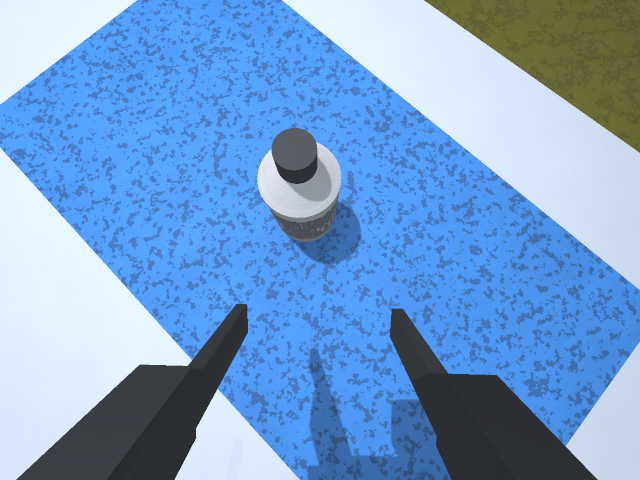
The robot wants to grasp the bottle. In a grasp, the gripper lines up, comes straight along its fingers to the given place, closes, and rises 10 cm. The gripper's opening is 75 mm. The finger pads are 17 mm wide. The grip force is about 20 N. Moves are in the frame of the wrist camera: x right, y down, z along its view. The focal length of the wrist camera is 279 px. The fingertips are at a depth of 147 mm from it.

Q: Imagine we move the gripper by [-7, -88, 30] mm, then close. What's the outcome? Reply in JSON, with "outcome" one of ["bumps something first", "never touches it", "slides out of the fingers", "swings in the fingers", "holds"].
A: {"outcome": "holds"}
